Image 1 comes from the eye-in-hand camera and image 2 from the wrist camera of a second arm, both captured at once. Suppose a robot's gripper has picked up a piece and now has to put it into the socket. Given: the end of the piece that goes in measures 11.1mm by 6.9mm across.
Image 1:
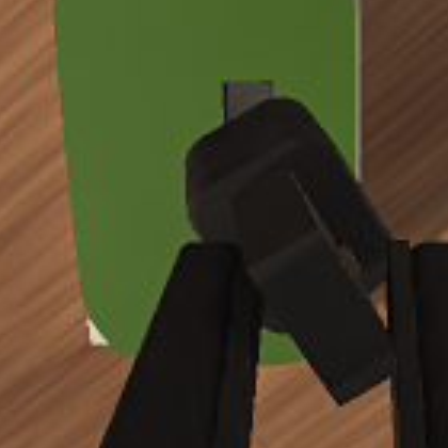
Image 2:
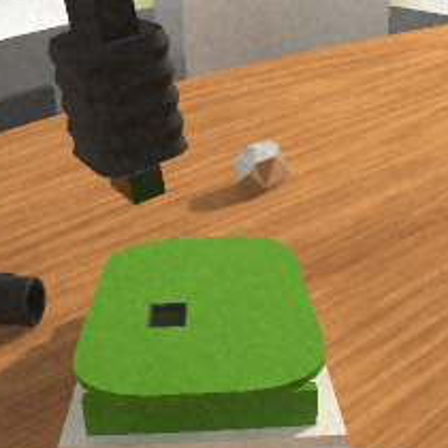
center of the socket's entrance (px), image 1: (248, 116)
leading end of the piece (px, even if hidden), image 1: (268, 173)
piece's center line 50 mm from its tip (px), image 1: (316, 289)
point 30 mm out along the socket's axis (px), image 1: (244, 197)
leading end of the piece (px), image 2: (138, 190)
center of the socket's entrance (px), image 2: (167, 314)
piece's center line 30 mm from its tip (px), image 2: (107, 48)
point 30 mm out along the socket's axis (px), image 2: (156, 179)
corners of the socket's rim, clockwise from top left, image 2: (152, 305), (184, 303), (182, 325), (148, 326)
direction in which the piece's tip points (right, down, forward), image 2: [0.14, 0.77, 0.63]
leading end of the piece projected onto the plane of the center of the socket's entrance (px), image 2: (150, 321)
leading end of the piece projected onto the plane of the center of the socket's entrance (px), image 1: (269, 98)

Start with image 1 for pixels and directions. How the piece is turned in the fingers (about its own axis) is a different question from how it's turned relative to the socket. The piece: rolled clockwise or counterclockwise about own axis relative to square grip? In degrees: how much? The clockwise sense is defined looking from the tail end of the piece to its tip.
counterclockwise, 30.3°

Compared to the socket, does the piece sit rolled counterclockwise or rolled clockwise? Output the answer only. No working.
counterclockwise

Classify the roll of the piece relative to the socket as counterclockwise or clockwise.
counterclockwise

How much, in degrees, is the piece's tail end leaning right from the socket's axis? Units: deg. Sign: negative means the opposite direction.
4.7

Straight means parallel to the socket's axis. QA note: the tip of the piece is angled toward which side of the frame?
Left

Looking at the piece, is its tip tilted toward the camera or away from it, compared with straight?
away

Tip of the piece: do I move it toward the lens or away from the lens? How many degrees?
Toward the lens, 13.0°

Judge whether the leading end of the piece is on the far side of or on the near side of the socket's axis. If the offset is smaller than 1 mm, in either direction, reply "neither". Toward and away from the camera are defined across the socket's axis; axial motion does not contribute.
near side

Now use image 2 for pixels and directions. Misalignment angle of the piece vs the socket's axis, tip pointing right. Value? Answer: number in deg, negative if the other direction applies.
6.6

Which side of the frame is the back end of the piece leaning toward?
Left
